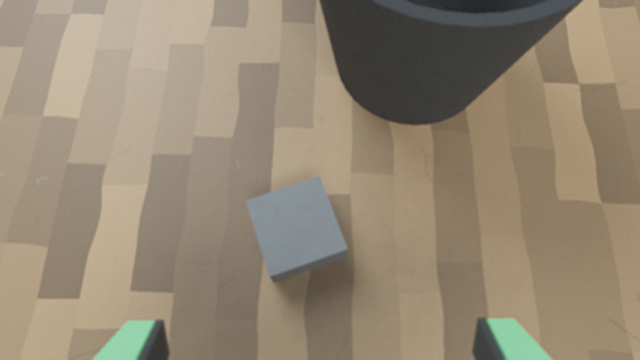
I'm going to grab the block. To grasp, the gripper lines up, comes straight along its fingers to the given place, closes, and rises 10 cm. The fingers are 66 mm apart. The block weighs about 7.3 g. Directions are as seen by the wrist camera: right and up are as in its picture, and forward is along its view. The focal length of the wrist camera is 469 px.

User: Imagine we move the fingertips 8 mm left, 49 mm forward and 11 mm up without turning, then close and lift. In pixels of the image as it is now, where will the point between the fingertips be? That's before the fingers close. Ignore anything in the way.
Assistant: (295, 250)

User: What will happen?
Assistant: It's held firmly, and lifts cleanly.

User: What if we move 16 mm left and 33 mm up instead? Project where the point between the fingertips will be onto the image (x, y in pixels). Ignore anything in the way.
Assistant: (246, 182)

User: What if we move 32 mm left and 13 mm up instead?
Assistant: (174, 276)
